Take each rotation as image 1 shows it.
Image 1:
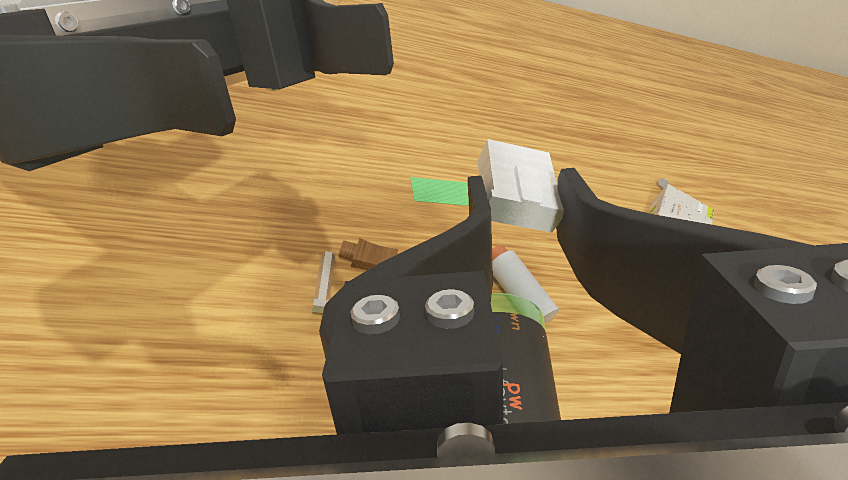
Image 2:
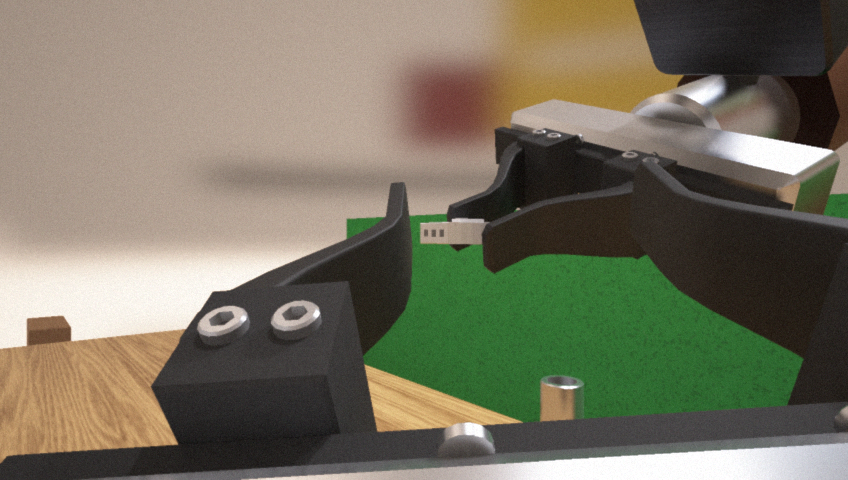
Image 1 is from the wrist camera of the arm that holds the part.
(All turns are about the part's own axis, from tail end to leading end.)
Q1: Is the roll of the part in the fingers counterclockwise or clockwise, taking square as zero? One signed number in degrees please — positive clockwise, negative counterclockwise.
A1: 20
